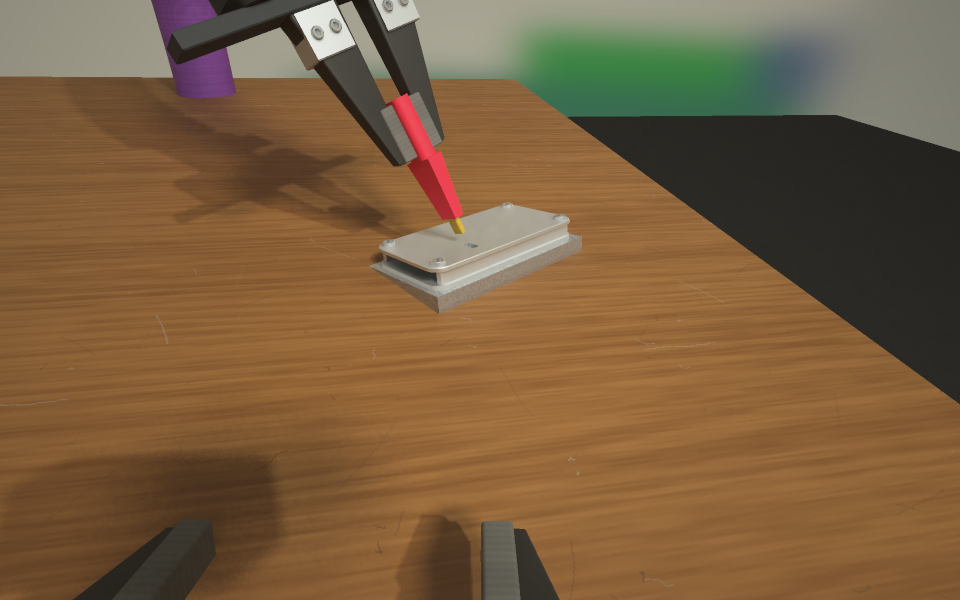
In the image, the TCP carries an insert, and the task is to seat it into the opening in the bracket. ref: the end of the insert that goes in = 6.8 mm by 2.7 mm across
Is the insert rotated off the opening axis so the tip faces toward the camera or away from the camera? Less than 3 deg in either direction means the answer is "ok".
ok
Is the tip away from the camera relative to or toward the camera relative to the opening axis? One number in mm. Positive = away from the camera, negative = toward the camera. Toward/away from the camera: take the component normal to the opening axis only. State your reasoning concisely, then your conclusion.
Tip at (460, 232), opening at (470, 245)
Gap along the axis ≈ 4.9 mm
Pushed straight in, it lands at (461, 242)
Its miss has a component of 3.5 px away from the camera
Scale that way ≈ 0.71 px/mm
Offset = 3.5 / 0.71 = 4.9 mm
Answer: +4.9
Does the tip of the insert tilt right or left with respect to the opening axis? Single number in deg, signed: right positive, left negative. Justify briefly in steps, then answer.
Tip at (460, 232)
50 mm back along its center line: (409, 130)
If it were straight, that would be at (450, 119)
The difference has a component of 41.8 px left
At about 2.36 px/mm, that's 41.8 / 2.36 = 17.7 mm
Its tail end leans asin(17.7 / 50) = 21° that way, so its tip points right
Answer: +21
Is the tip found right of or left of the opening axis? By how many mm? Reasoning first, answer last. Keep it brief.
Tip at (460, 232), opening at (470, 245)
Gap along the axis ≈ 4.9 mm
Pushed straight in, it lands at (461, 242)
Its miss has a component of 9.1 px left
Scale that way ≈ 2.15 px/mm
Offset = 9.1 / 2.15 = 4.2 mm
Answer: 4.2 mm left
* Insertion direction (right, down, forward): [0.07, 0.90, 0.44]
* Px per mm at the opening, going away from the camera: 0.7
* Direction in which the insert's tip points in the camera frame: [0.42, 0.82, 0.40]
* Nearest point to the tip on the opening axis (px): (469, 235)
